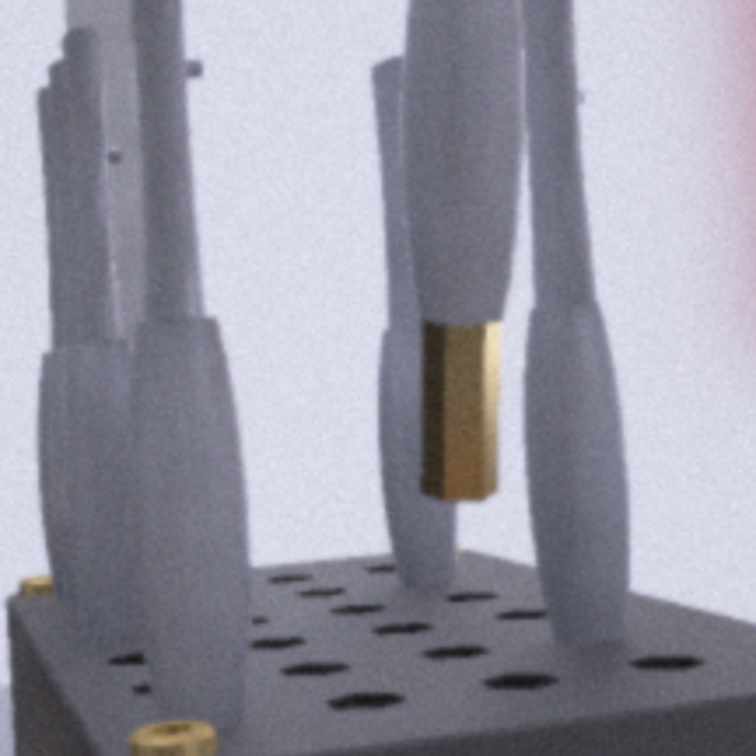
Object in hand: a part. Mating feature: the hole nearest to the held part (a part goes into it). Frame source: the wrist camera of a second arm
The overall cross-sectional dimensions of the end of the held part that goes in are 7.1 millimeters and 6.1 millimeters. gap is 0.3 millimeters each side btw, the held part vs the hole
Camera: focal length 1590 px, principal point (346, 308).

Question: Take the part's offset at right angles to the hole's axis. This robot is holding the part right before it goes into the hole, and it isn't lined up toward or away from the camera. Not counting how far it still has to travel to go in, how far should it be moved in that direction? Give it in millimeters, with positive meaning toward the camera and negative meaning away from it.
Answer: -2.6 mm
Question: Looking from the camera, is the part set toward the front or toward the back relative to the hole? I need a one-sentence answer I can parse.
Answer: It is set toward the front.
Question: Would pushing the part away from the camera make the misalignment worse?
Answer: No
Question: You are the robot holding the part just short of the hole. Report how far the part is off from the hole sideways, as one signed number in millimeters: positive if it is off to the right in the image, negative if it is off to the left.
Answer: -4.3 mm
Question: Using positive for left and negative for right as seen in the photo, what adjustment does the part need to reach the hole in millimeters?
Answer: -4.3 mm
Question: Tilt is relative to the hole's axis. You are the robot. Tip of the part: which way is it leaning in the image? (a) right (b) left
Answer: b
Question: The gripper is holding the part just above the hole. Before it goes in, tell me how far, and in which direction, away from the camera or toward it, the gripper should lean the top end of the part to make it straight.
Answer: 9 degrees, away from the camera
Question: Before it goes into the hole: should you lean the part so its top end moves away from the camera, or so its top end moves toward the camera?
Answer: away
